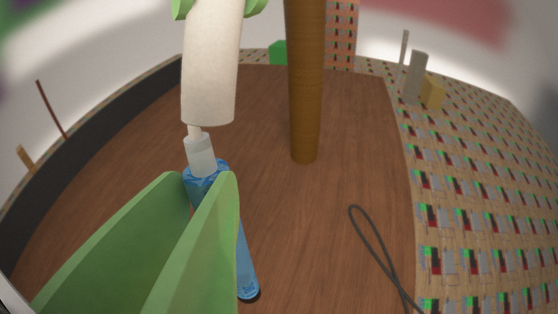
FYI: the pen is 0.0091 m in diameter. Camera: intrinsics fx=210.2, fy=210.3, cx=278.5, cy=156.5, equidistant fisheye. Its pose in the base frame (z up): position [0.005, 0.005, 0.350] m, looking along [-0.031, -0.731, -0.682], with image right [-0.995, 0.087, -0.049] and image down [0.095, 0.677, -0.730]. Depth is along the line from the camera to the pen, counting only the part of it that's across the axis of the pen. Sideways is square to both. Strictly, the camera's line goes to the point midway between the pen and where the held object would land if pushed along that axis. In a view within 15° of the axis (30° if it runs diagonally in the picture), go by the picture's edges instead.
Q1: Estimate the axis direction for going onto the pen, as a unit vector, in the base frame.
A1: [0.02, 0.20, -0.98]
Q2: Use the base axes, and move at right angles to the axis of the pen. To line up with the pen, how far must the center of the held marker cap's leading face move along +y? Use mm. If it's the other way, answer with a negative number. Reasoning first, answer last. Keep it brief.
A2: Move right ≈ -4.0 mm, along [-0.94, -0.32, -0.09]
Move to the far side ≈ 13.1 mm, along [0.33, -0.92, -0.18]
y: -4.0 × -0.32 + 13.1 × -0.92 = -10.8 mm
Answer: -10.8
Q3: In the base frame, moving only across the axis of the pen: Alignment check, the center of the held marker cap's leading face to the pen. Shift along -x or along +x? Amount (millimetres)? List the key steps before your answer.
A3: Move right ≈ -4.0 mm, along [-0.94, -0.32, -0.09]
Move to the far side ≈ 13.1 mm, along [0.33, -0.92, -0.18]
x: -4.0 × -0.94 + 13.1 × 0.33 = 8.1 mm
Answer: 8.1 mm +x
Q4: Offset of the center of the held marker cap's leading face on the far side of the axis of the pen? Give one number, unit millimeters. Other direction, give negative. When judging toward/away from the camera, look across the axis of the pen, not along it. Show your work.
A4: Leading end at (207, 119), pen at (190, 112)
Gap along the axis ≈ 1.3 mm
Pushed straight on, it lands at (208, 124)
Its miss has a component of 14.9 px to the near side
Scale that way ≈ 1.14 px/mm
Offset = 14.9 / 1.14 = 13.1 mm
Answer: -13.1
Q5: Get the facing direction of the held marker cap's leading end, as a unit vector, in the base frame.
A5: [0.20, 0.29, -0.94]
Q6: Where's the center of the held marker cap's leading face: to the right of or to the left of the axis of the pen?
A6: right
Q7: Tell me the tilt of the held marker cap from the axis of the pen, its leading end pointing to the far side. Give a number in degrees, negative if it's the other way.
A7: -2
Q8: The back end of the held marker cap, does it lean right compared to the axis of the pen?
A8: yes
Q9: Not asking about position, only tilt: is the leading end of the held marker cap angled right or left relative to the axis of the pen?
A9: left
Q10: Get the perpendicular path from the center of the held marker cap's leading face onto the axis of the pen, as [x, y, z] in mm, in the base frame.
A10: [8.1, -10.8, -2.0]
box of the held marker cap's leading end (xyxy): [181, 112, 233, 127]
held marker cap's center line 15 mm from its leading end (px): (210, 54)
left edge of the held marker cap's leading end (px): (181, 120)
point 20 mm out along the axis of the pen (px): (179, 44)
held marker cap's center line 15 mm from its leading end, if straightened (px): (197, 55)
